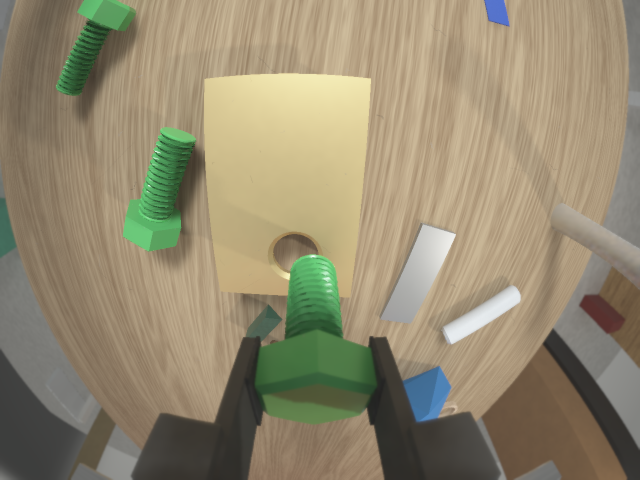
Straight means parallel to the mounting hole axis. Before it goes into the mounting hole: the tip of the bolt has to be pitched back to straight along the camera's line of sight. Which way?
Away from the lens
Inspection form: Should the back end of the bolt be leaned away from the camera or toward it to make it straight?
The back end should be leaned 8° toward the camera.
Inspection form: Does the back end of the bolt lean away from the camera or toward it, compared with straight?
The back end leans 8° away from the camera.
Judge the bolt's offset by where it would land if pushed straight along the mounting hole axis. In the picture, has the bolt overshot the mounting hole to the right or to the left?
It has overshot to the right.
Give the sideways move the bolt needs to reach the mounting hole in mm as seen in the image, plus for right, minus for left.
-8.2 mm
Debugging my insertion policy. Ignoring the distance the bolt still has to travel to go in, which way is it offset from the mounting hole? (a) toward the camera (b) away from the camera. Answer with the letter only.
b
